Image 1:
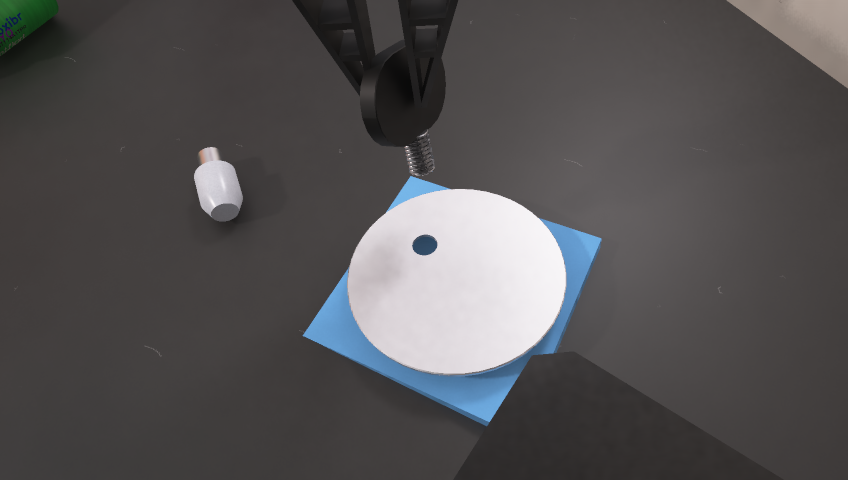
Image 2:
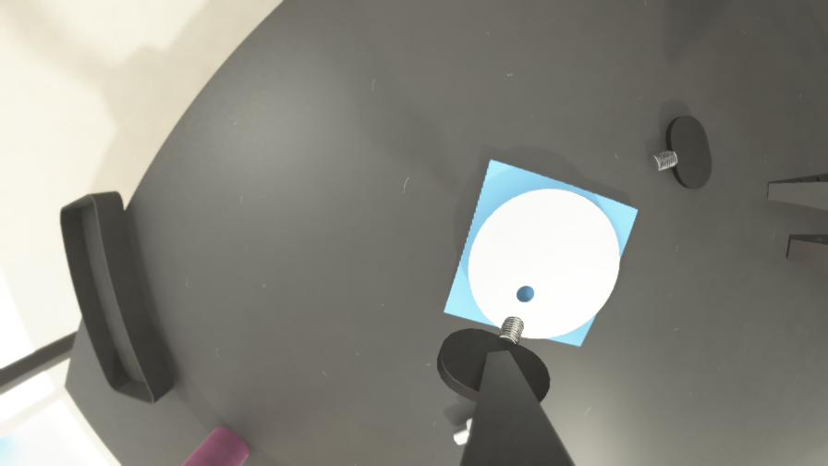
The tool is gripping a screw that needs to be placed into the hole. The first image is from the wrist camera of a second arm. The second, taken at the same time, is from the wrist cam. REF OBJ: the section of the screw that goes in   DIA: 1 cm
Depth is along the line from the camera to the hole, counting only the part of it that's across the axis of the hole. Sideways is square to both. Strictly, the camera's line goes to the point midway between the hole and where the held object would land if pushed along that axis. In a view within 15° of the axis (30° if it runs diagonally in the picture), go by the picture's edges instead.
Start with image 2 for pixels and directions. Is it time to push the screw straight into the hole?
No. Tilt the screw's back end 22.4° right and 2.2° to the near side, pivoting on its leading end. Move the screw 9.6 mm right and 3.9 mm to the far side. Then guide it straight in.
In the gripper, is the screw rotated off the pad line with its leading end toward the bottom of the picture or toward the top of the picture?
up
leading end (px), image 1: (422, 170)
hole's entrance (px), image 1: (424, 244)
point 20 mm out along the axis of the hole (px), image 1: (419, 214)
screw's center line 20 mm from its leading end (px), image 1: (411, 119)
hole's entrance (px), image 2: (525, 294)
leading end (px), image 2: (514, 324)
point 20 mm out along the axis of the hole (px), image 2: (531, 311)
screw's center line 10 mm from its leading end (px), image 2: (508, 337)
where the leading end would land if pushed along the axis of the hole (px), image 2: (506, 293)
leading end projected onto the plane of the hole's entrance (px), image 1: (430, 224)
